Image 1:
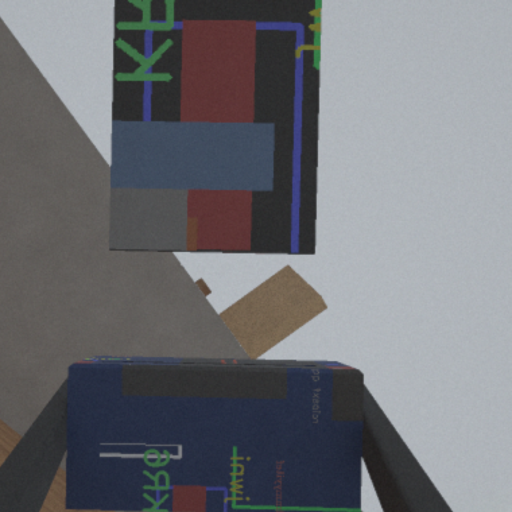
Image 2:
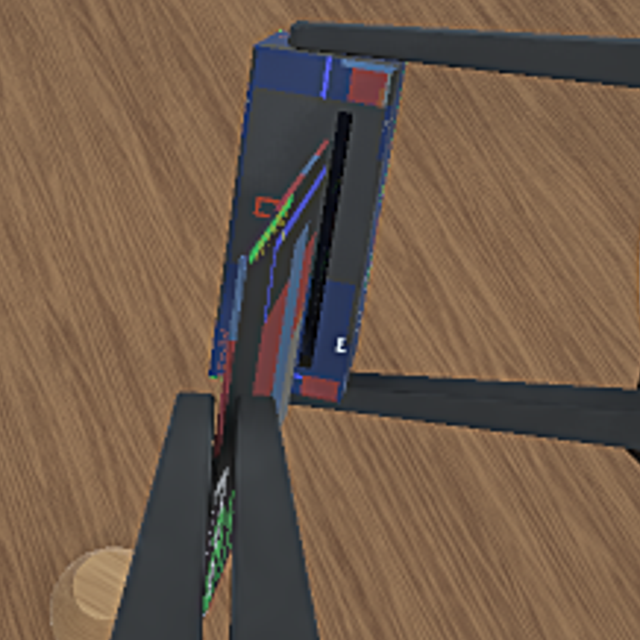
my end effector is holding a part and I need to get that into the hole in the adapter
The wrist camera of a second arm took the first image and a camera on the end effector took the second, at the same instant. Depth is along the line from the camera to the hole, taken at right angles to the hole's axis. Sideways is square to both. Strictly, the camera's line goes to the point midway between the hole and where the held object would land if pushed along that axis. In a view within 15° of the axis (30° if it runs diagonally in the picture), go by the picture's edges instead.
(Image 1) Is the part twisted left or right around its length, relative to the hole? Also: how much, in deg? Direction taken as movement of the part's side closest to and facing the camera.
0°

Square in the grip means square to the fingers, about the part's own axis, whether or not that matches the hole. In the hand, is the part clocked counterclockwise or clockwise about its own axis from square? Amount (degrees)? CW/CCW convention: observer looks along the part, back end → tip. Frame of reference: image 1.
clockwise, 5°

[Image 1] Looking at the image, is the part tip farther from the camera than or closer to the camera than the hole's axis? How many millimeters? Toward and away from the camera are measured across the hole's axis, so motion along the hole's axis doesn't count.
farther, 0.1 mm
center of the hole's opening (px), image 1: (208,363)
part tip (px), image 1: (211,252)
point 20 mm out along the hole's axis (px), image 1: (210,287)
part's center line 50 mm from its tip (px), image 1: (216,61)
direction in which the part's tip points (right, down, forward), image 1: [-0.02, 1.00, 0.01]
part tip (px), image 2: (305,280)
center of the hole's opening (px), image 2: (324,243)
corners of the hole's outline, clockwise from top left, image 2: (338,110), (353,113), (311,368), (297,366)
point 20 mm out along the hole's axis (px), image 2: (312,268)
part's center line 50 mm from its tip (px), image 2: (262,367)
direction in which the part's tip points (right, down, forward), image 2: [0.21, -0.27, 0.94]
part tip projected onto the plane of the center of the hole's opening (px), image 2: (324,243)
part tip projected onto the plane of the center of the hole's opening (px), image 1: (209,363)
